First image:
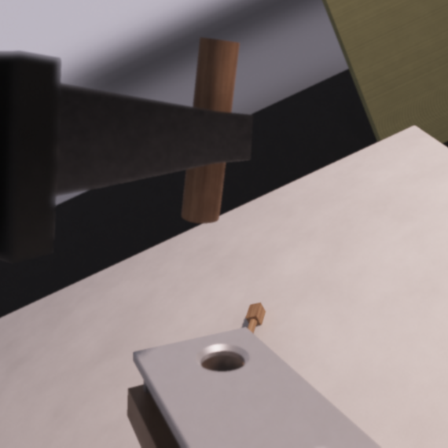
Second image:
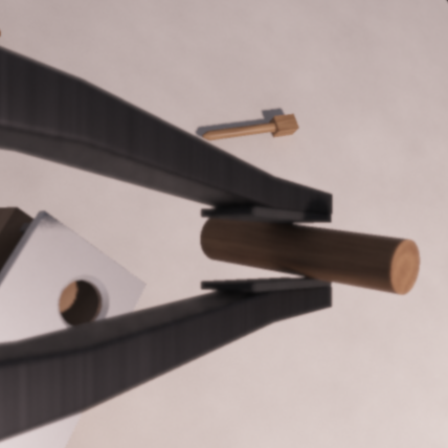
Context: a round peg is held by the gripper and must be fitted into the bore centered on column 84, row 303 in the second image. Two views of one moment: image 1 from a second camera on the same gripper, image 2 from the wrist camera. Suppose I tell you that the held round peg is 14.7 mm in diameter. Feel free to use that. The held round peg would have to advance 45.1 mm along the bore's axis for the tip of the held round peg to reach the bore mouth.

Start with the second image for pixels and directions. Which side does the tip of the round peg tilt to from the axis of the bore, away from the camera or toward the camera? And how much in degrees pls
away, 3°

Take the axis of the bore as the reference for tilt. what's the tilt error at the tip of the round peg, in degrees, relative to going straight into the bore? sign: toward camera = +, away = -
-3°

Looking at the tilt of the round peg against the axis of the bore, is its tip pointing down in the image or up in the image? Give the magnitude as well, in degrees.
up, 7°

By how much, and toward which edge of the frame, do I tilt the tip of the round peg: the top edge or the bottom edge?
7° toward the bottom edge

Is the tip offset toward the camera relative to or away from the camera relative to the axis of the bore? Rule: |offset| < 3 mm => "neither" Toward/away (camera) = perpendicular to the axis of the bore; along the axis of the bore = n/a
away

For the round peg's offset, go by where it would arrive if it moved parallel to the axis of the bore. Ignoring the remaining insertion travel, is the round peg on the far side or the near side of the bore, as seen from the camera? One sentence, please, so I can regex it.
It is on the far side.
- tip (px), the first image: [200, 216]
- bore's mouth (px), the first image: [223, 357]
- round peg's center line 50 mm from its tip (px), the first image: [214, 90]
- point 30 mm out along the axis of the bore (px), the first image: [226, 274]
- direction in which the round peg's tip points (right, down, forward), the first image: [-0.14, 0.98, 0.17]
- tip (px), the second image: [218, 237]
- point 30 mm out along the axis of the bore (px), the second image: [148, 307]
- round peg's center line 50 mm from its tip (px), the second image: [347, 257]
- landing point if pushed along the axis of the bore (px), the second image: [119, 238]
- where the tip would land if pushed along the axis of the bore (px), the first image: [196, 327]
